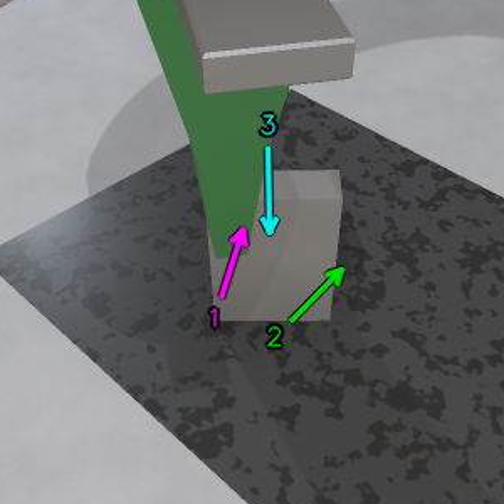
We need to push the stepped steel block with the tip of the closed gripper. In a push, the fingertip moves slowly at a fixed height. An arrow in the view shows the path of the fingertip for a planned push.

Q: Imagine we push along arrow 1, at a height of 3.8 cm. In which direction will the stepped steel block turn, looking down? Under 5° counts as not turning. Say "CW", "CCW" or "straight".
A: CW

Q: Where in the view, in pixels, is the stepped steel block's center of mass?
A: [271, 244]

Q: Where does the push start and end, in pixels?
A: From [221, 296] to [242, 229]
